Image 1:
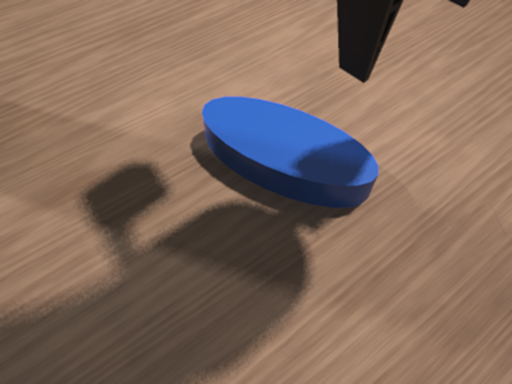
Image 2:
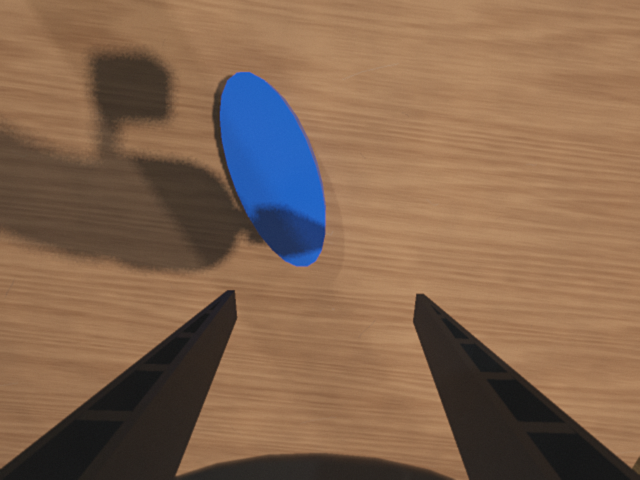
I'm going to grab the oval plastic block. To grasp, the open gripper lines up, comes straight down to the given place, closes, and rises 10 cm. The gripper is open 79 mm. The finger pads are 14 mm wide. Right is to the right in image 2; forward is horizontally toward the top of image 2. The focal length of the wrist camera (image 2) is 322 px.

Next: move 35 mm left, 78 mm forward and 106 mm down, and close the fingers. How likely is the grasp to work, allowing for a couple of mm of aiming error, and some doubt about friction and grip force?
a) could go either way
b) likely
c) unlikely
b
